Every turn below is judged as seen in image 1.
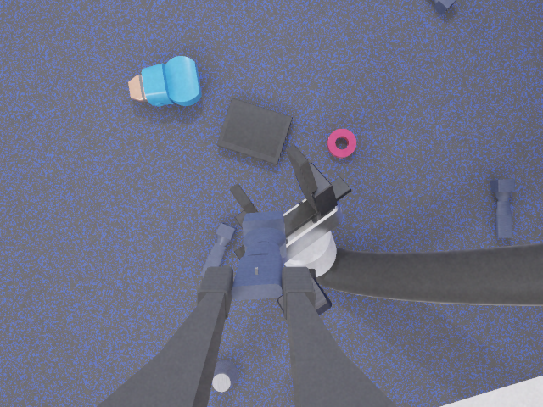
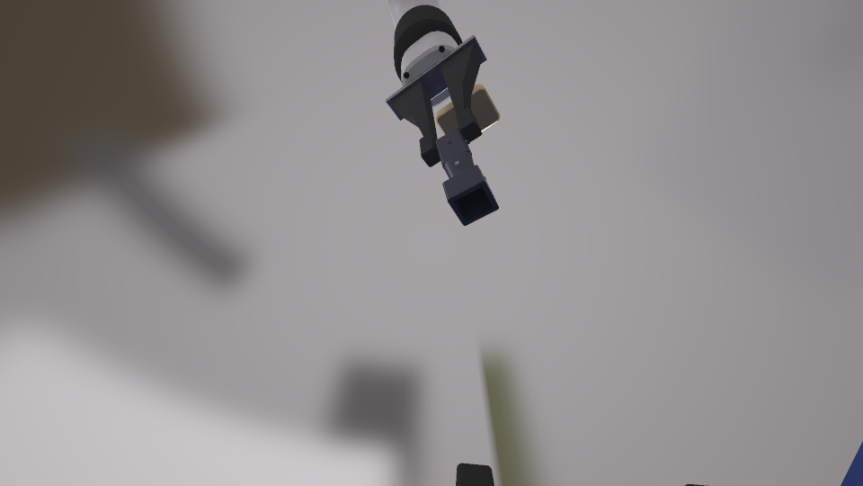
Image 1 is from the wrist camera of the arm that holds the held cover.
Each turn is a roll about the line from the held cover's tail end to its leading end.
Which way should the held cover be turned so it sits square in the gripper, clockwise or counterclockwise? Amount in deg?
clockwise, 5°

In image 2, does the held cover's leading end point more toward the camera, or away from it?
toward
